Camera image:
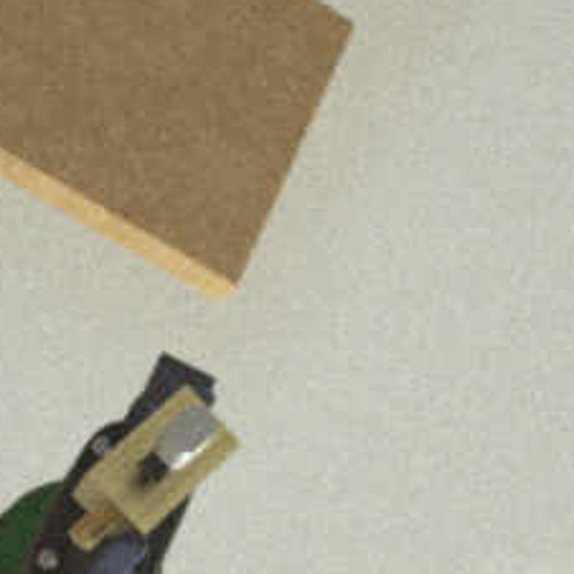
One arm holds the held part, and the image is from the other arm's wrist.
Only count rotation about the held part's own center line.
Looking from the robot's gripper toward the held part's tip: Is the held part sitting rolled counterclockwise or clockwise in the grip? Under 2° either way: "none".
counterclockwise

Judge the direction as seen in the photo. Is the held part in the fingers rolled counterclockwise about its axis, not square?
no

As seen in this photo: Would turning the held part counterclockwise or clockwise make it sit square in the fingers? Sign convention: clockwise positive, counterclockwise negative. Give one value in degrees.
-22

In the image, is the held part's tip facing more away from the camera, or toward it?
toward
